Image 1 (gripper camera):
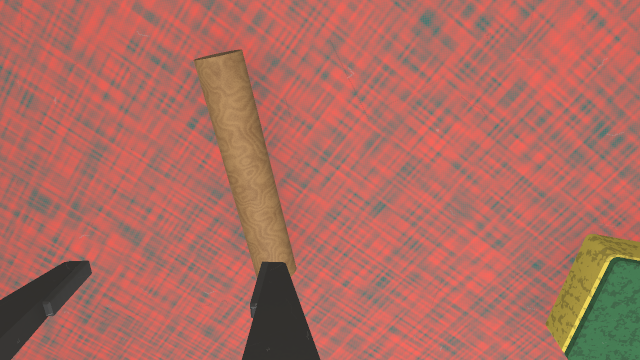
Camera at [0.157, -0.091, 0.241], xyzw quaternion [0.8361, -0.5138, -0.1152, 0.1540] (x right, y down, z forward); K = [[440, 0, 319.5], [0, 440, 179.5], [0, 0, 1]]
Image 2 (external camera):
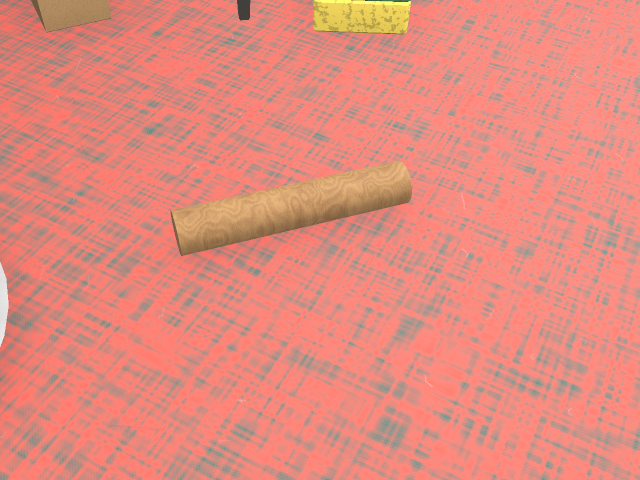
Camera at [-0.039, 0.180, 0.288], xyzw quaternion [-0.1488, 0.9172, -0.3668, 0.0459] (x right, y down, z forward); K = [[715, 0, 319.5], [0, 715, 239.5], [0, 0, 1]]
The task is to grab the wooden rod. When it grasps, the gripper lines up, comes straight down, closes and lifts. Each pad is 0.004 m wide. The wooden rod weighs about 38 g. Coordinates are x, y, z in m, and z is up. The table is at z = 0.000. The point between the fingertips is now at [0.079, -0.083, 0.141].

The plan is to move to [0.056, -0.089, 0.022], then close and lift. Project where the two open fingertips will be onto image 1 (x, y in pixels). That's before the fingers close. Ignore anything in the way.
[204, 180] and [290, 180]

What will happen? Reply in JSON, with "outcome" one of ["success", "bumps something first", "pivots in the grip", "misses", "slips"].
{"outcome": "slips"}
